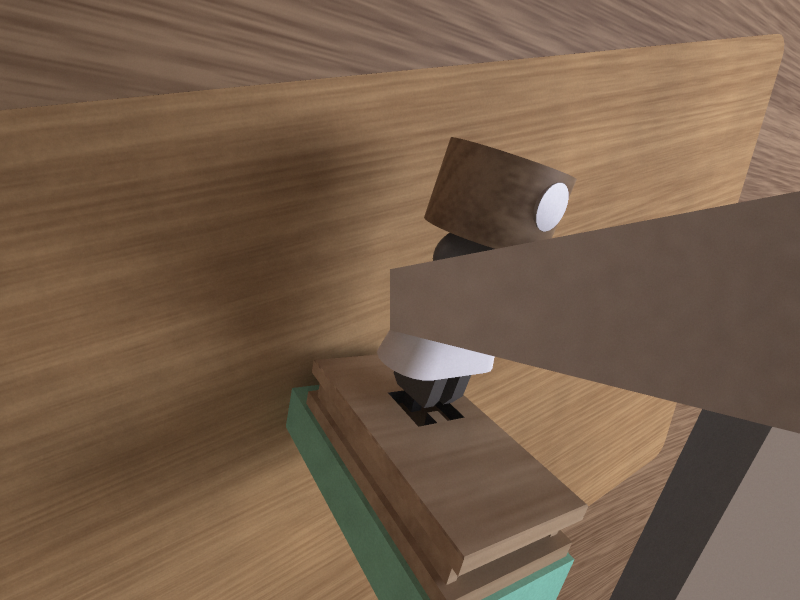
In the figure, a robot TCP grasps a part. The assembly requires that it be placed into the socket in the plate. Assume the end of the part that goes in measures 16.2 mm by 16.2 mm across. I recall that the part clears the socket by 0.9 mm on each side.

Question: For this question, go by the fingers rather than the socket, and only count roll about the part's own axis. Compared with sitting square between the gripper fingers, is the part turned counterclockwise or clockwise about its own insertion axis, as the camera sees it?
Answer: Counterclockwise
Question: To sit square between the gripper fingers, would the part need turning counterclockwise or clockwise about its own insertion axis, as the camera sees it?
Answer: Clockwise
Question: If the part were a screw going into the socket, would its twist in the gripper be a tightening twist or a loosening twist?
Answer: It would be a loosening twist of 7 degrees.
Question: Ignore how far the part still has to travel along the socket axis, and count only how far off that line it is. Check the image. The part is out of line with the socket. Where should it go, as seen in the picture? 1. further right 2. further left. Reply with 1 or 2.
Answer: 1
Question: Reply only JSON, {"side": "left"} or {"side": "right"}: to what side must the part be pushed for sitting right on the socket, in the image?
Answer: {"side": "right"}
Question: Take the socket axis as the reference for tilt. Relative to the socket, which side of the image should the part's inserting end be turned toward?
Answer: Right
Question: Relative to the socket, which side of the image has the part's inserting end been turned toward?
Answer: Left
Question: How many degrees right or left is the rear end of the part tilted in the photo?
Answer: 5° right.
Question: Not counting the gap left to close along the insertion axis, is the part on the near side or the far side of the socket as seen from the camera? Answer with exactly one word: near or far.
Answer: far
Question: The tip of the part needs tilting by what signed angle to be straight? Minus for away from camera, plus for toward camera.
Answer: -2°
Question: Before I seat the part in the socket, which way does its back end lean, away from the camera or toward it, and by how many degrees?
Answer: Away from the camera, by 2 degrees.
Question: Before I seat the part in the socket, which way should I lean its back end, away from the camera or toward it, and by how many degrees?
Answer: Toward the camera, by 2 degrees.
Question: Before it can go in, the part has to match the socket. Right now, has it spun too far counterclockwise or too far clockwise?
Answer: counterclockwise
